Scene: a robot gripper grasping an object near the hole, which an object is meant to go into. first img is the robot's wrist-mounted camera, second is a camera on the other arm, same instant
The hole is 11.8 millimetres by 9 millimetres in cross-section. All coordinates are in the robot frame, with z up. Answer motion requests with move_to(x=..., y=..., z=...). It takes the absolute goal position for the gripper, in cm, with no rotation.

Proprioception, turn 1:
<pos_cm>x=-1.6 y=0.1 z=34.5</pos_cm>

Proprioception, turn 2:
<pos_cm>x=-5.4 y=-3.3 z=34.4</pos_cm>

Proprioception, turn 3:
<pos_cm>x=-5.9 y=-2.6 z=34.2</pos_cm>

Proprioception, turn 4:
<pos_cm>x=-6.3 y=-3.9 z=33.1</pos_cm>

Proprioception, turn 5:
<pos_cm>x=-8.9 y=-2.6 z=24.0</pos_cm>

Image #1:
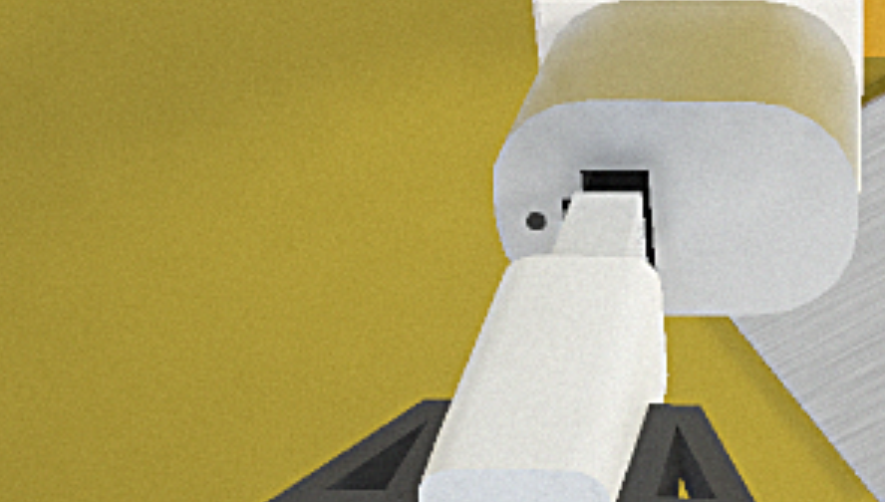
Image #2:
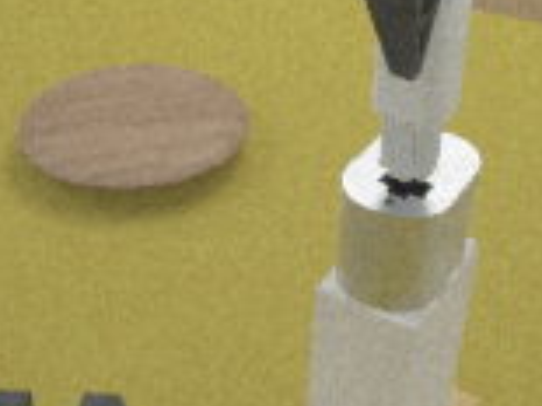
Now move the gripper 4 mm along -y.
move_to(x=-8.9, y=-3.0, z=24.0)
